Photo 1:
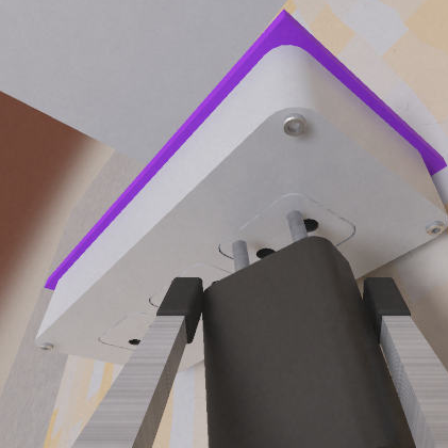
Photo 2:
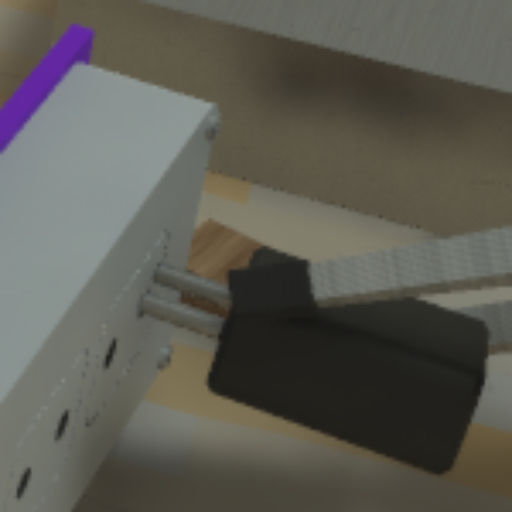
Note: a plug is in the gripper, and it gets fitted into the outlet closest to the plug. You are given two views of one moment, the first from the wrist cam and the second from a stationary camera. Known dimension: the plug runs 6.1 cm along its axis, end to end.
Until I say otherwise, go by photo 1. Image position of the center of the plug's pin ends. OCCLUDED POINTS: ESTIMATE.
(265, 229)
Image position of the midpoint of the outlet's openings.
(286, 240)
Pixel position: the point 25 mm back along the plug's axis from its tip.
(281, 307)
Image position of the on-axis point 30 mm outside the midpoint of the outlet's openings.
(292, 336)
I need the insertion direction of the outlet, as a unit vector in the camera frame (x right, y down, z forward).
[-0.05, -0.73, 0.68]
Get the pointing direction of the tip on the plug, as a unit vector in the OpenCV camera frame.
[-0.19, -0.70, 0.69]
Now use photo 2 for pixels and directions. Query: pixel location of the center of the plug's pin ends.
(147, 285)
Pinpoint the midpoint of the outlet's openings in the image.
(127, 328)
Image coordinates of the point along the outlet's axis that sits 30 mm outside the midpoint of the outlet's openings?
(278, 383)
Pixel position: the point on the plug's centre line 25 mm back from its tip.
(276, 331)
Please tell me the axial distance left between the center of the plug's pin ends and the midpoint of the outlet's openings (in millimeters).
1.7
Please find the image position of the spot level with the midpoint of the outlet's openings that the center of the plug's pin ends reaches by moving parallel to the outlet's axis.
(139, 282)
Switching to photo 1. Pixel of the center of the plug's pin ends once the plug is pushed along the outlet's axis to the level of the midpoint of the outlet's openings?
(265, 224)
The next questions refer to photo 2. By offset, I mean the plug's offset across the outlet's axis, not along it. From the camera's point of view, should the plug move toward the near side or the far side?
Toward the far side.
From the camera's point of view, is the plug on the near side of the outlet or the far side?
The near side.
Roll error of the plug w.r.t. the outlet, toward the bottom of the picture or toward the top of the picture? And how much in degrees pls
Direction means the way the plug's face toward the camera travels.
18° up
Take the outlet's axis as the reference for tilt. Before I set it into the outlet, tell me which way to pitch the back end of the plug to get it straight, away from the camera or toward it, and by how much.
Toward the camera by 8°
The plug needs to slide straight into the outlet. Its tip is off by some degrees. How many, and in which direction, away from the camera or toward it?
8 degrees, toward the camera.
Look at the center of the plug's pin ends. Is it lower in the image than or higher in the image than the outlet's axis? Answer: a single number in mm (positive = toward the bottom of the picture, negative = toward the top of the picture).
-9.2
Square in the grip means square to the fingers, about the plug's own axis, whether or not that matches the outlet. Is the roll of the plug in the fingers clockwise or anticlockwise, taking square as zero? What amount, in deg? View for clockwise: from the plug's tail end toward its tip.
30° anticlockwise
